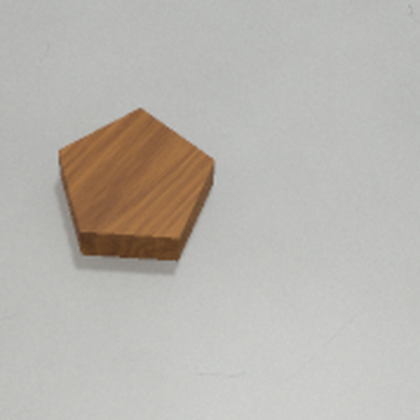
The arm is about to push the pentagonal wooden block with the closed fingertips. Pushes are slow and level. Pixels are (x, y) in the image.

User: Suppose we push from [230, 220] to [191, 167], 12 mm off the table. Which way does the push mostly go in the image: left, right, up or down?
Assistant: up

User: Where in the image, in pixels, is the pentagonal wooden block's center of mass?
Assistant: [134, 188]

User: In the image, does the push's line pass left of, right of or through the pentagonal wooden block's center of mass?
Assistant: Right of it

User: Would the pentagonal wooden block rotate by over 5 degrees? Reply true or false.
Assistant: true
